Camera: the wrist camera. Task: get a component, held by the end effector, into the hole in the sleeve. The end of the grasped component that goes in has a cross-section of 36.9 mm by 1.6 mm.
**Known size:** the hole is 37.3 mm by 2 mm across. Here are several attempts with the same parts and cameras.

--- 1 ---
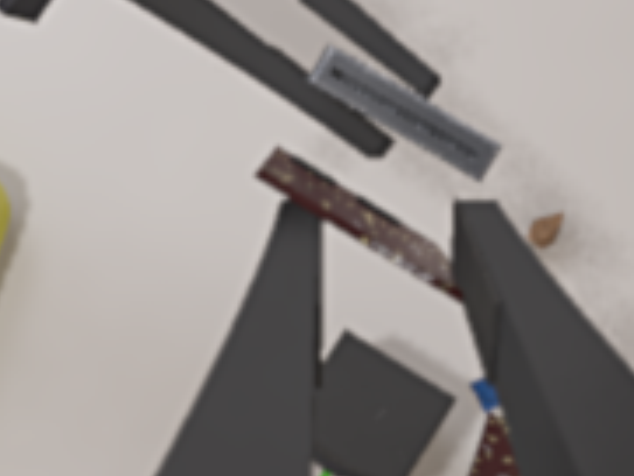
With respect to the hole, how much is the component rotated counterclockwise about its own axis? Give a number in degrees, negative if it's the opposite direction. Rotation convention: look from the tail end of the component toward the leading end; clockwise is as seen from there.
-2
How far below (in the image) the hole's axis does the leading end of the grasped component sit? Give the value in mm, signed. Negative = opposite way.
16.2
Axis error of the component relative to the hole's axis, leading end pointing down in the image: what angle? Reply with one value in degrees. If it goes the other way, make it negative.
0
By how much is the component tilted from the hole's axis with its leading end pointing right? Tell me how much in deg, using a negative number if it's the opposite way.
-7
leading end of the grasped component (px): (356, 198)
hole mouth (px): (404, 113)
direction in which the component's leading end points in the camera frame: [0.01, -0.04, 1.00]

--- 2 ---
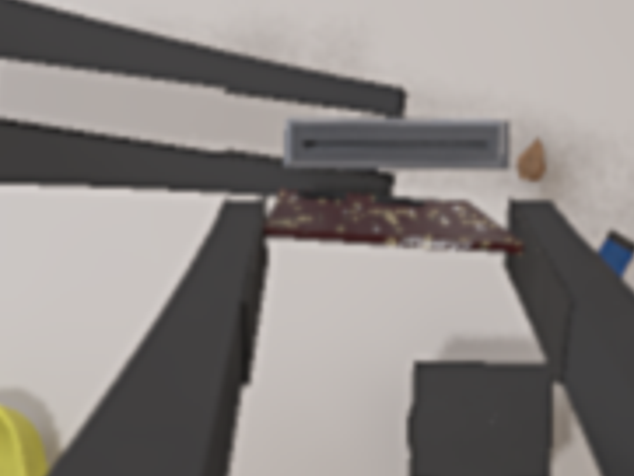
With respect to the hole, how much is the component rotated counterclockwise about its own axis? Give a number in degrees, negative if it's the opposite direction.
-4
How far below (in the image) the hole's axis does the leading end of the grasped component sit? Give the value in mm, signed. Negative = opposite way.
10.2
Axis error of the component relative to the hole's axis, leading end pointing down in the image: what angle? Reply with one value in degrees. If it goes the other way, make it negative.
0
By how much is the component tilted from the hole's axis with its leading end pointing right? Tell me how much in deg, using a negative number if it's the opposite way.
0
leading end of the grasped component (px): (375, 198)
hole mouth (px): (398, 145)
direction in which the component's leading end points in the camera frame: [0.01, -0.04, 1.00]

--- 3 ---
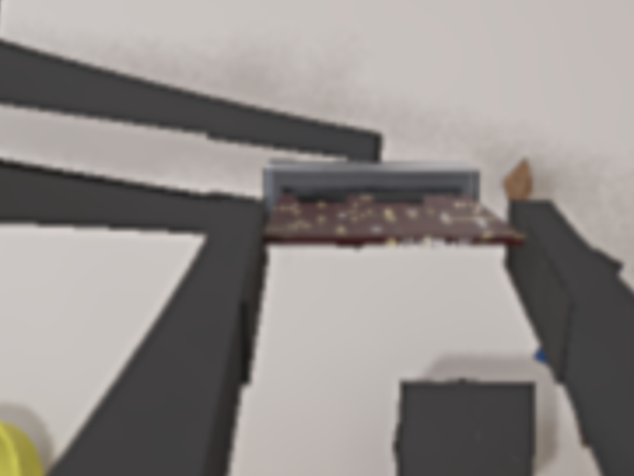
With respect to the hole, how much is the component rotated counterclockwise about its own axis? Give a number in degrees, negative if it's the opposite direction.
0
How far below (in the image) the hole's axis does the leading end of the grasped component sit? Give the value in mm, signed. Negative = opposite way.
0.0
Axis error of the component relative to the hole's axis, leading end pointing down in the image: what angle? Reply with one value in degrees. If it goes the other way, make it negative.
0
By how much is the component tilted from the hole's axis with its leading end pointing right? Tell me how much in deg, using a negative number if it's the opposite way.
0
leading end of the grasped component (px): (375, 198)
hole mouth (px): (372, 192)
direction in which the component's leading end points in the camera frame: [0.01, -0.04, 1.00]

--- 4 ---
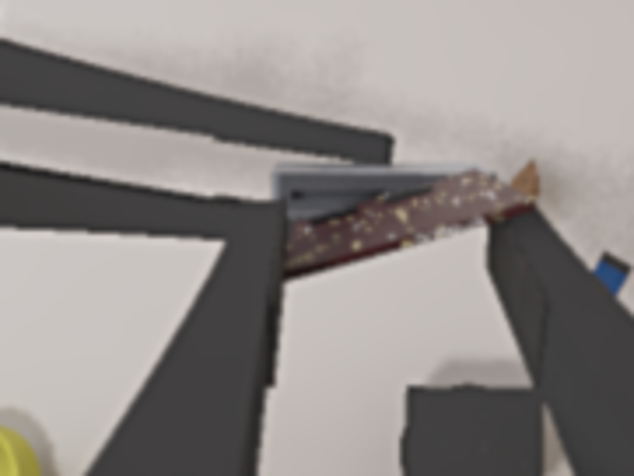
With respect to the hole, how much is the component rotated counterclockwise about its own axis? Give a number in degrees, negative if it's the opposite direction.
17
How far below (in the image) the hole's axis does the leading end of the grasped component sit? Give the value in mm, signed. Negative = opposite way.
0.1
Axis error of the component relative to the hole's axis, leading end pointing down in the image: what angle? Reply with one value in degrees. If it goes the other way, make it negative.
0
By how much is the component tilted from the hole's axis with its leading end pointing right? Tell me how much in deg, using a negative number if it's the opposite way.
0
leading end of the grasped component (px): (386, 198)
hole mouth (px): (384, 196)
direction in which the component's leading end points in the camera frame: [0.01, -0.04, 1.00]

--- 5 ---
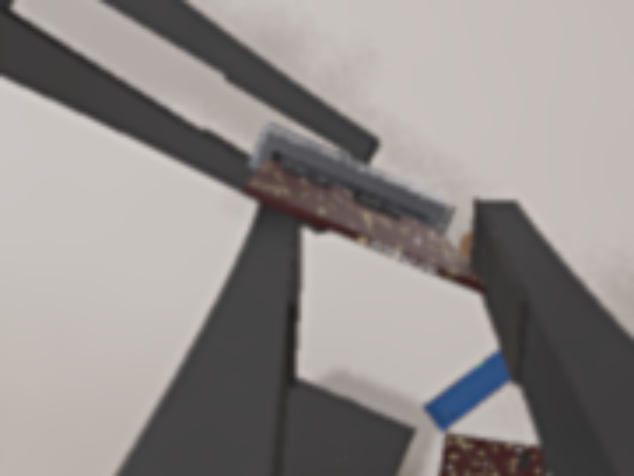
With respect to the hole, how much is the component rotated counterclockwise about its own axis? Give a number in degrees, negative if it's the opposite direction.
0
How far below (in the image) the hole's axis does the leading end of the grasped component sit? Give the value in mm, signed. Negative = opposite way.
0.2
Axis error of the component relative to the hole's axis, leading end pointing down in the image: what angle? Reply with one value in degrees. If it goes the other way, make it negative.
0
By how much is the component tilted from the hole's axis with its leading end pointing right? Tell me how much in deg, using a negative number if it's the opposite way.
0
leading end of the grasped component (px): (354, 198)
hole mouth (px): (352, 188)
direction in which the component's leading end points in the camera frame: [0.01, -0.04, 1.00]

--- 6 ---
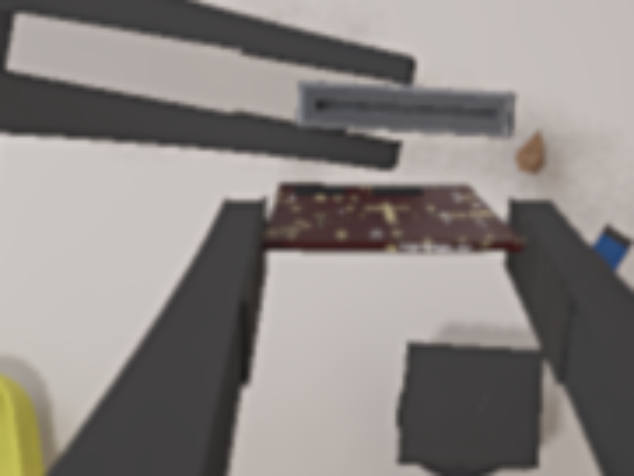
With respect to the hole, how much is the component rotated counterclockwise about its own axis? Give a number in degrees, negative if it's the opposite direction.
3
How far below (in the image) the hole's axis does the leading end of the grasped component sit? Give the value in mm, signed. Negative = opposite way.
14.9
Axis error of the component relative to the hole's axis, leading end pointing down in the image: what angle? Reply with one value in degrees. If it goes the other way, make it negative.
-3
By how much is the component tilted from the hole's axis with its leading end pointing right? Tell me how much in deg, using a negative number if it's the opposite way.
0
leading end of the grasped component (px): (373, 187)
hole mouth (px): (407, 109)
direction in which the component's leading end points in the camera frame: [0.00, -0.10, 1.00]

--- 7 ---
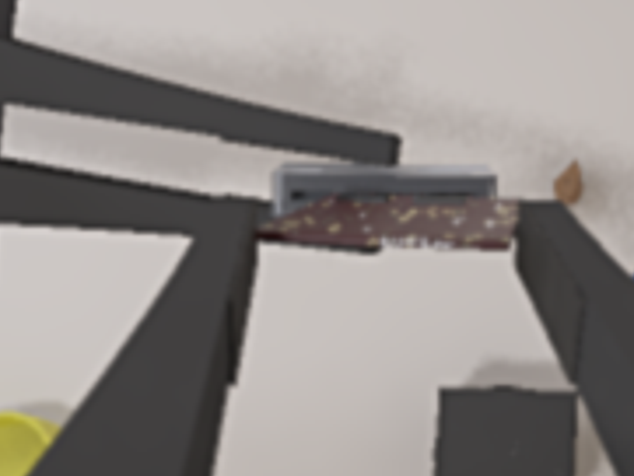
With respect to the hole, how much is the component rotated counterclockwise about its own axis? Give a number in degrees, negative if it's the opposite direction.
0
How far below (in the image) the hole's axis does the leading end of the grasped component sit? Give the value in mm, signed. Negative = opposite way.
-0.1
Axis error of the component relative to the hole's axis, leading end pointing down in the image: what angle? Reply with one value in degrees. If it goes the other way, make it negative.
0
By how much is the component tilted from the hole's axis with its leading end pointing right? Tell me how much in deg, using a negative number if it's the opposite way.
10
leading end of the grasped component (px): (429, 199)
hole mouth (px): (383, 197)
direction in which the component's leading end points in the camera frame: [0.25, -0.04, 0.97]

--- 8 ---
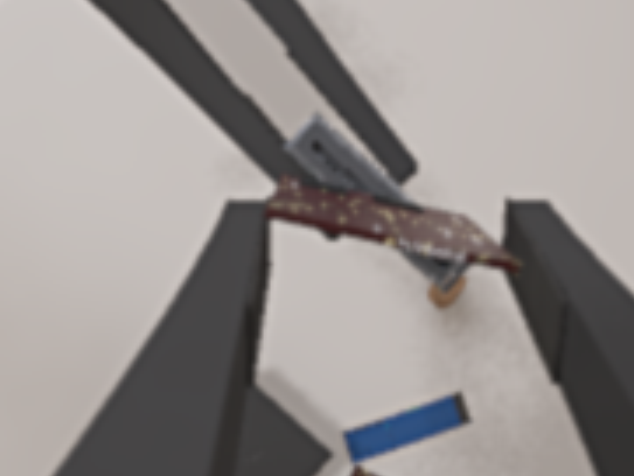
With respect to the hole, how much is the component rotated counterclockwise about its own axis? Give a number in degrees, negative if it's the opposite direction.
29
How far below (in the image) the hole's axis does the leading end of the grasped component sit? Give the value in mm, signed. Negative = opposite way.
-2.3
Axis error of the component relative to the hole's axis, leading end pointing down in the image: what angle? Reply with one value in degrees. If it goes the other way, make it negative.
0
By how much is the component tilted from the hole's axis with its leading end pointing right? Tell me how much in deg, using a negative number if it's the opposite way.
0
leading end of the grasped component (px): (374, 198)
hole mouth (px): (381, 205)
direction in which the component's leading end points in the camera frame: [0.01, -0.04, 1.00]
